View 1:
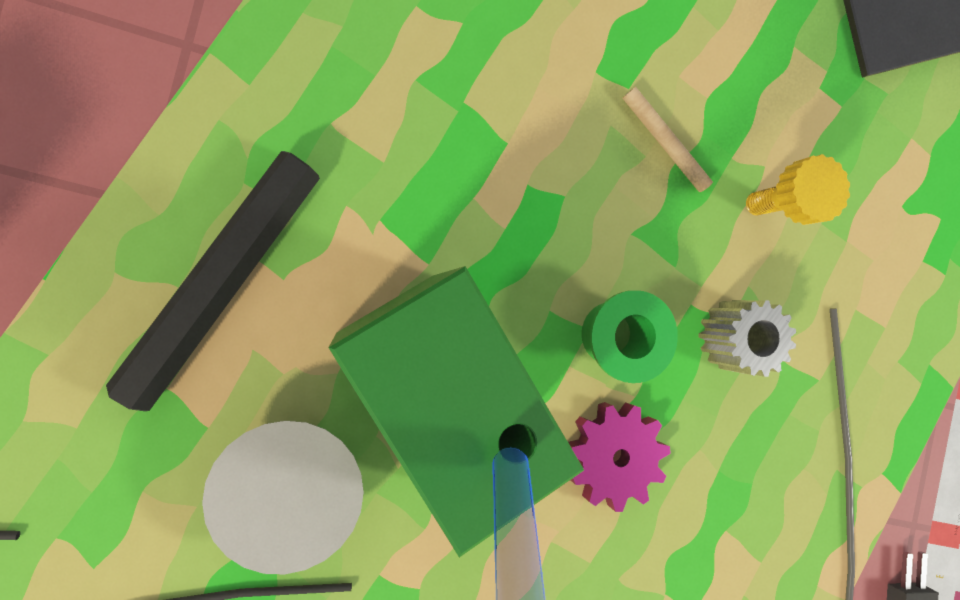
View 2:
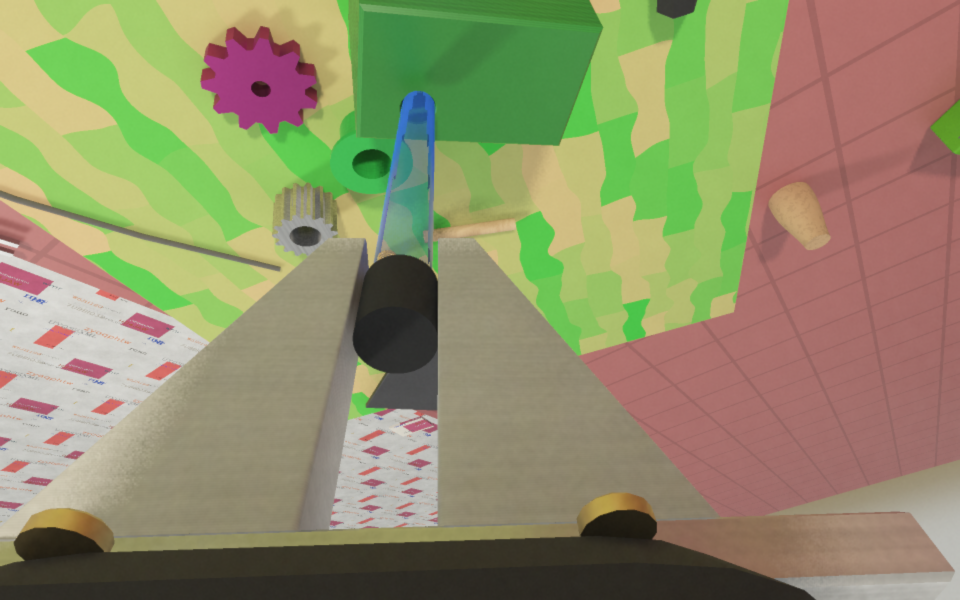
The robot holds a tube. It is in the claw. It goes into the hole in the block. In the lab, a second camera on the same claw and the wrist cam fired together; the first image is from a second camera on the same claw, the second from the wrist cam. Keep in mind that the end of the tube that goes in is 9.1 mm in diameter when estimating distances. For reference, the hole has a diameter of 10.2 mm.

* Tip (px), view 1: (510, 461)
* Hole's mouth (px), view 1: (517, 443)
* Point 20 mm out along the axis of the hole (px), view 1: (541, 465)
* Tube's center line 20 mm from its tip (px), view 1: (514, 514)
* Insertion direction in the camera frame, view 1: [-0.21, 0.00, 0.98]
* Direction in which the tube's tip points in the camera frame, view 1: [0.01, -0.31, 0.95]
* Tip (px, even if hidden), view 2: (418, 106)
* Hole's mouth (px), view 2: (418, 108)
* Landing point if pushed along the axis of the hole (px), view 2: (416, 94)
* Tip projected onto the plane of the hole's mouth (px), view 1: (505, 456)
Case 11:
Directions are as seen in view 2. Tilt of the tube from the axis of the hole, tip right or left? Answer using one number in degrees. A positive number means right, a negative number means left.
4
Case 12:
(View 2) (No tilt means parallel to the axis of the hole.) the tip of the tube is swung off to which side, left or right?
right
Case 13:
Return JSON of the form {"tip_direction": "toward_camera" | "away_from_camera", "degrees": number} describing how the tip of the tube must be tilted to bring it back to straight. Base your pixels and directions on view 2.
{"tip_direction": "toward_camera", "degrees": 22}
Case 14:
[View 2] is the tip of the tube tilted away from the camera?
yes
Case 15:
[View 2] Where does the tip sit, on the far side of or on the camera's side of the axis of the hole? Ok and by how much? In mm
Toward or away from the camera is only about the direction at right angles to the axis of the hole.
4.6 mm to the camera's side
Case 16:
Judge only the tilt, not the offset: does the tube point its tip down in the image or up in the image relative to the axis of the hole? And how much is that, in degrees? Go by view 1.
18° up
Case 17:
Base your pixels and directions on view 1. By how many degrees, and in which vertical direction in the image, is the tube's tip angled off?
18° up
